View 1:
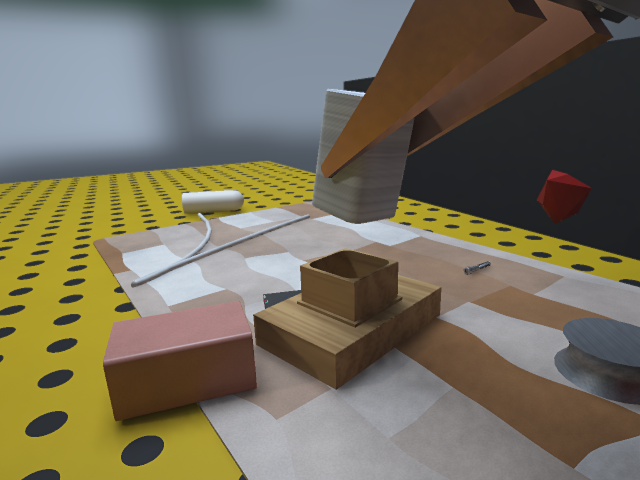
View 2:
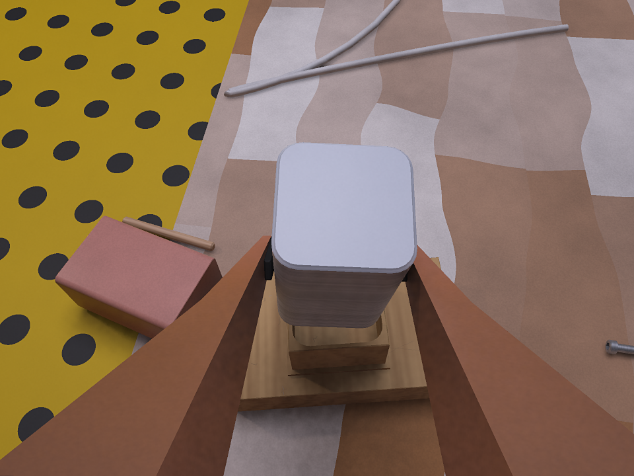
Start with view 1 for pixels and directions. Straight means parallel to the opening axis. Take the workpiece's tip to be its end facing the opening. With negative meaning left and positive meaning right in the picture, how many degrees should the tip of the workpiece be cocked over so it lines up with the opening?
9°

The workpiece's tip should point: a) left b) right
b

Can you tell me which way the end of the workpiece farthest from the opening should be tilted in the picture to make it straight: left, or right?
Left

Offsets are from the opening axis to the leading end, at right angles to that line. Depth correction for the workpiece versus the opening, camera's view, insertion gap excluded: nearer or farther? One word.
farther

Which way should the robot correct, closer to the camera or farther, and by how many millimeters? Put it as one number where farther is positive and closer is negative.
+5.2 mm

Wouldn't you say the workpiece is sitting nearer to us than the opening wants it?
Yes

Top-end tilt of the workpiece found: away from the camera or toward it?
The top end is tilted 3° toward the camera.

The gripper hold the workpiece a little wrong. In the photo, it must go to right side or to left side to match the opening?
Left side
